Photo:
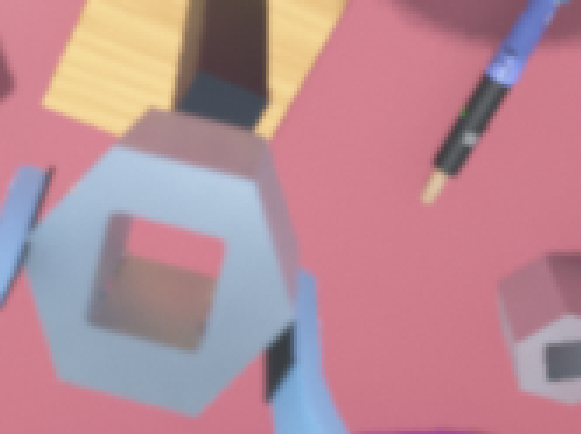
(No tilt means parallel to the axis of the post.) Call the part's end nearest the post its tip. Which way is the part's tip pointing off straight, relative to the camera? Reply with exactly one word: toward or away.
away
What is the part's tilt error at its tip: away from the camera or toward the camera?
The tip is off by 20° away from the camera.
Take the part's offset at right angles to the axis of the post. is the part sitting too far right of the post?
no
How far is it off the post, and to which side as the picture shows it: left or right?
3.4 mm to the left
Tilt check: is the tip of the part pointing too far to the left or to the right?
right
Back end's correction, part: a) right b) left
a
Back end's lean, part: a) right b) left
b
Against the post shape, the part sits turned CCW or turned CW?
CCW
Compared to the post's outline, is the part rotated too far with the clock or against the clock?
against
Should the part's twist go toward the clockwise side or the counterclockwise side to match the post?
clockwise
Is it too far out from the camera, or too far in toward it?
Too far in toward the camera, 1.1 mm.
